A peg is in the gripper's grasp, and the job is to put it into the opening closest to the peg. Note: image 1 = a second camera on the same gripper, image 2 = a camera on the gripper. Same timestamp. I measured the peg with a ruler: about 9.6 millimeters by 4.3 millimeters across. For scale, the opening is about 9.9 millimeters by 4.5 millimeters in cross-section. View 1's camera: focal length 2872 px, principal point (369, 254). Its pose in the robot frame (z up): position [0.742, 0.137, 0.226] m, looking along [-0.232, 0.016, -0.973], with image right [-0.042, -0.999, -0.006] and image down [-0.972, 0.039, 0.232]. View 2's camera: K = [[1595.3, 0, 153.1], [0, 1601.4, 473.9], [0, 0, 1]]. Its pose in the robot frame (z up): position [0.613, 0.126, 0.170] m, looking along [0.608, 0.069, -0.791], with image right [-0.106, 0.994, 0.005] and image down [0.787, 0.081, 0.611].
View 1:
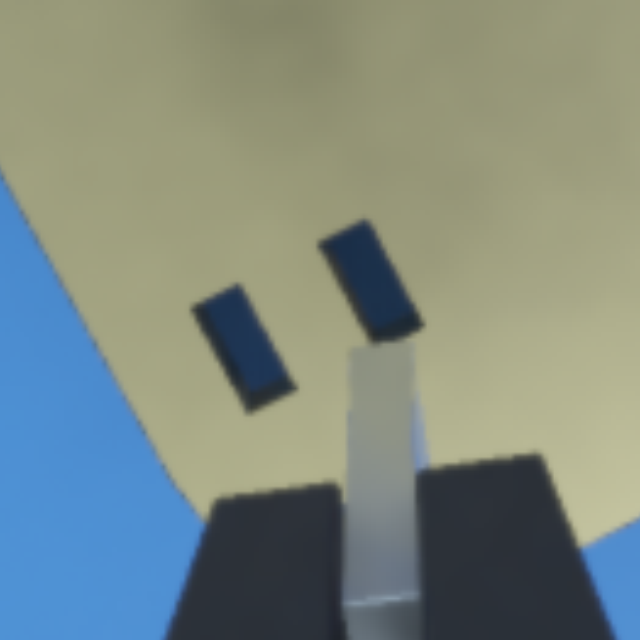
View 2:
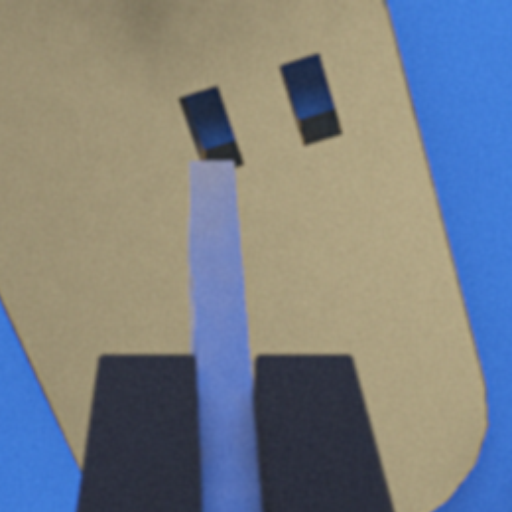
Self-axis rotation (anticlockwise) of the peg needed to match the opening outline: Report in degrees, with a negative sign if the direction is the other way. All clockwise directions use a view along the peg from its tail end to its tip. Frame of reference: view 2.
19

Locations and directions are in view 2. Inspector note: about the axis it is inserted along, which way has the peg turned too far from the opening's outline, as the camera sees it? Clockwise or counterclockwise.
clockwise

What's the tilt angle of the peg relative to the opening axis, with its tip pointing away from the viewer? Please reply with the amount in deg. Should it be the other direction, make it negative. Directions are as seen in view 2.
-1

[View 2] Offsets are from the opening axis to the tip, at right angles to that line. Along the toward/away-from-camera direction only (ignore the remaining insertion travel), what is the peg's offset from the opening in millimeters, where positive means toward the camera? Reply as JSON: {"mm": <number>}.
{"mm": 3.4}

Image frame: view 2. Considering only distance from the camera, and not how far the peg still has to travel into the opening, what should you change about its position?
Move it farther from the camera

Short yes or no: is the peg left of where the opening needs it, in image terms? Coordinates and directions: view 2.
Yes

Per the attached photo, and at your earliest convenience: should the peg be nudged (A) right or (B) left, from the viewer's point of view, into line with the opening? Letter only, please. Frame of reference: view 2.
A
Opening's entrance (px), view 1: (371, 285)
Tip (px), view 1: (390, 408)
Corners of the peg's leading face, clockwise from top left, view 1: (350, 346), (411, 338), (431, 470), (370, 478)
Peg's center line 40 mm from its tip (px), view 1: (393, 601)
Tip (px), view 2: (210, 205)
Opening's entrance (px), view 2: (211, 131)
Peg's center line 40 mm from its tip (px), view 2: (224, 466)
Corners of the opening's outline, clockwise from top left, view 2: (177, 97), (217, 84), (244, 165), (205, 177)
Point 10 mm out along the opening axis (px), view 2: (215, 175)
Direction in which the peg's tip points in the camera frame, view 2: [0.00, -0.62, 0.78]
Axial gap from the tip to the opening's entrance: 22.8 mm
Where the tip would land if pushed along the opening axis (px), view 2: (203, 103)
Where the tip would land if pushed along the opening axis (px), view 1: (390, 324)
